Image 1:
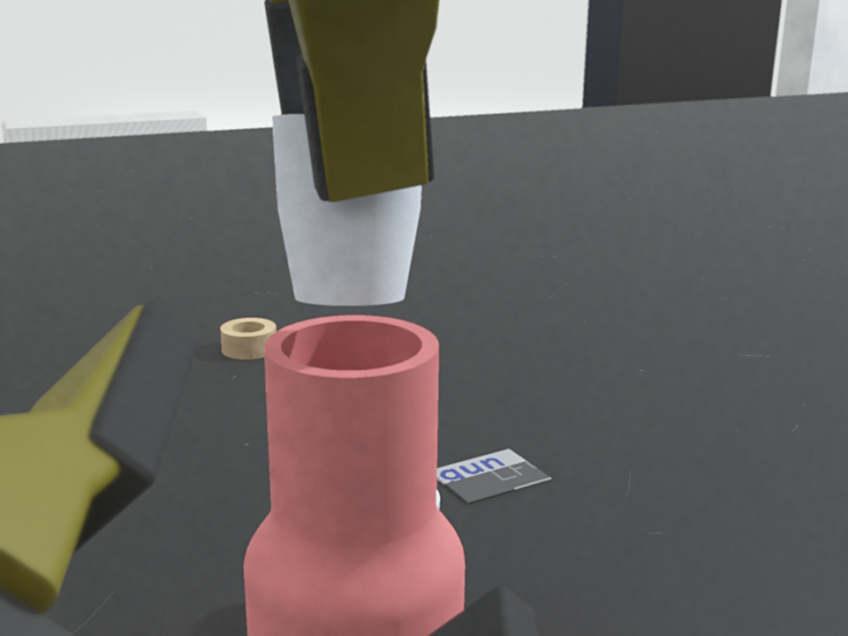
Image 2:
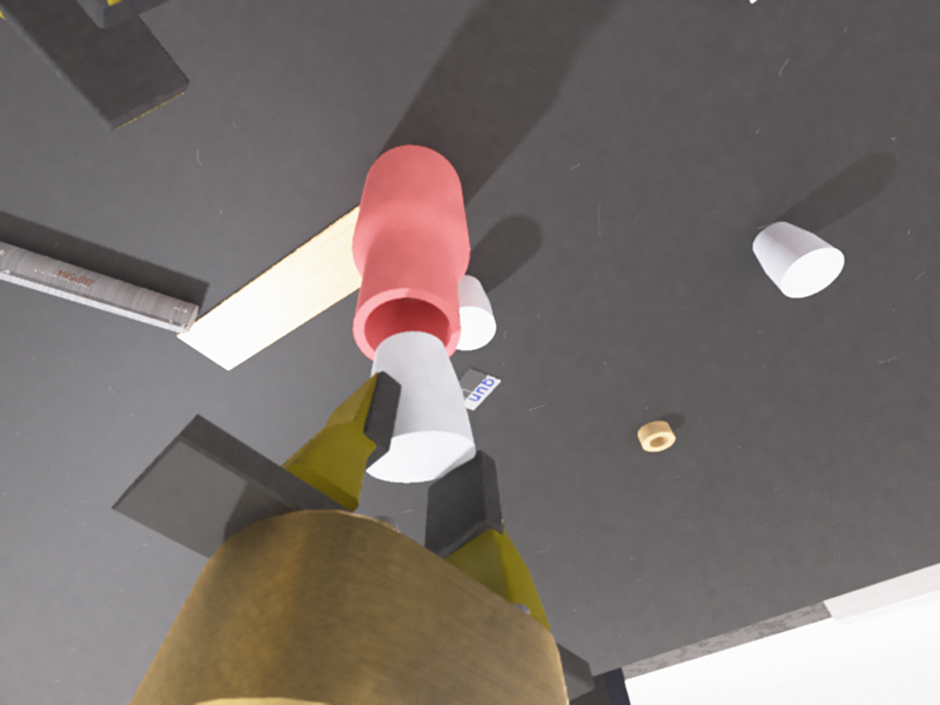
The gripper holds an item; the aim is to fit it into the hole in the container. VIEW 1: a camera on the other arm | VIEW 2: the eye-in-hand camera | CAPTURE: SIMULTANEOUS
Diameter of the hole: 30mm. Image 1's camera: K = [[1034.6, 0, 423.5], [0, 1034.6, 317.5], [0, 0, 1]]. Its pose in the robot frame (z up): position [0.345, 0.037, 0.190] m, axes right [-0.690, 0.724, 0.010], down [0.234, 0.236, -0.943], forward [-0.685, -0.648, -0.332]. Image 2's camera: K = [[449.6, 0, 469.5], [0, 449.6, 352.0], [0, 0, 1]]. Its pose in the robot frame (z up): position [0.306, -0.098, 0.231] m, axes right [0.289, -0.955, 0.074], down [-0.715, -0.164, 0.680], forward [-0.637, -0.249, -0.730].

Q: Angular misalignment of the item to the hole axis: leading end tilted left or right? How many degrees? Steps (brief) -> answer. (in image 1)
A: Leading end at (349, 297)
20 mm back along its center line: (349, 202)
If it were straight, that would be at (348, 204)
The difference has a component of 1.0 px right
At about 4.87 px/mm, that's 1.0 / 4.87 = 0.2 mm
Its rear end leans asin(0.2 / 20) = 1° that way, so its leading end points left
So: left, 1°
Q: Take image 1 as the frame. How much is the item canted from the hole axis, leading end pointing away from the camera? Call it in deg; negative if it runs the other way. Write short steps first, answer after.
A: Leading end at (349, 297)
20 mm back along its center line: (349, 202)
If it were straight, that would be at (348, 204)
The difference has a component of 3.9 px away from the camera
At about 1.11 px/mm, that's 3.9 / 1.11 = 3.5 mm
Its rear end leans asin(3.5 / 20) = 10° that way, so its leading end points towards the camera
So: -10
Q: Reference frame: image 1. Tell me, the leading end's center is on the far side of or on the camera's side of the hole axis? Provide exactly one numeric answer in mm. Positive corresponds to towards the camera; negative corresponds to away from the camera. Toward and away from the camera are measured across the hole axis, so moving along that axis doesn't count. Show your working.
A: Image 1: leading end at (349, 297), hole at (351, 344)
Image 2: leading end at (410, 354), hole at (408, 332)
Let g be the gap along the axis, d the offset away from image 1's camera, and s the offset to the right in image 1
s ≈ -0.3 mm
In image 1 it looks 9.7 mm out along the axis: 0.93 g + 0.36 d = 9.7
In image 2 it looks 1.1 mm across the axis (right is positive): 0.62 d - 0.79 s = 1.1
Solving: g = 9.9 mm, d = 1.4 mm
So: -1.4
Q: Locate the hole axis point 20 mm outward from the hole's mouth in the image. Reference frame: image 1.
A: (350, 253)
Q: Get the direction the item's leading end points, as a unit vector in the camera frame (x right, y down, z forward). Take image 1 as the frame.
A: [-0.01, 0.99, 0.16]
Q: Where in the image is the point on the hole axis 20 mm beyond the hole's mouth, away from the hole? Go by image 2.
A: (406, 374)
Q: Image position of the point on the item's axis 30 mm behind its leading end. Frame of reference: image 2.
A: (418, 435)
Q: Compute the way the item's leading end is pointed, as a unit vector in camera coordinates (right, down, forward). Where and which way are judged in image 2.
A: [-0.16, -0.78, 0.61]
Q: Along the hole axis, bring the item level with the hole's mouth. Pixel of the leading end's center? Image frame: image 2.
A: (411, 334)
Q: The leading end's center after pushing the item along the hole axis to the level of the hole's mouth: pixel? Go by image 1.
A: (350, 341)
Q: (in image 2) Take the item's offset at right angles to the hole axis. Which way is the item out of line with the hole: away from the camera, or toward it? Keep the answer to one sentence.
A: It is out of line away from the camera.
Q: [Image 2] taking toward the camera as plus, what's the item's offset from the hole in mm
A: -0.9 mm
